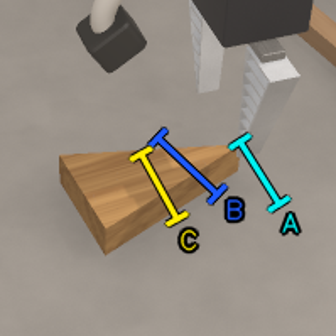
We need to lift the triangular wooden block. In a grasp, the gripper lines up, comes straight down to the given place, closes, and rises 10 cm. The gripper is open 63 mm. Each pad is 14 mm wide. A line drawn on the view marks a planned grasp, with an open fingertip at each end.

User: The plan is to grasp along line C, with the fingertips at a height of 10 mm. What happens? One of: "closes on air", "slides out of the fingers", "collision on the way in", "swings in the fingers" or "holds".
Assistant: holds
